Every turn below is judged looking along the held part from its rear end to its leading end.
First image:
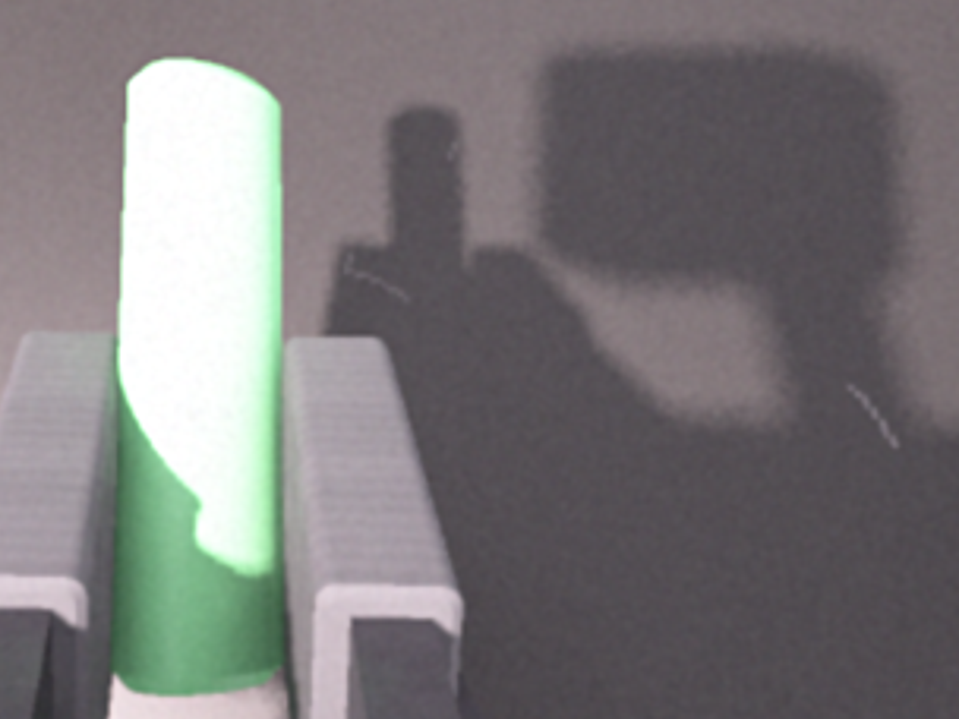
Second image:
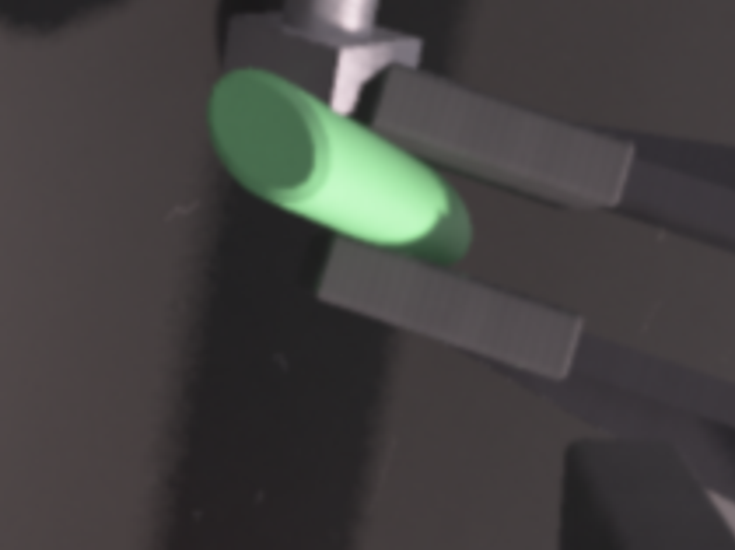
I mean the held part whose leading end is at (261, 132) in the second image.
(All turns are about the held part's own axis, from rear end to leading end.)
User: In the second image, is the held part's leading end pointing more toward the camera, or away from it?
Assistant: Toward
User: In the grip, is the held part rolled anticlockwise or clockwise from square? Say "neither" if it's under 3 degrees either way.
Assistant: Anticlockwise
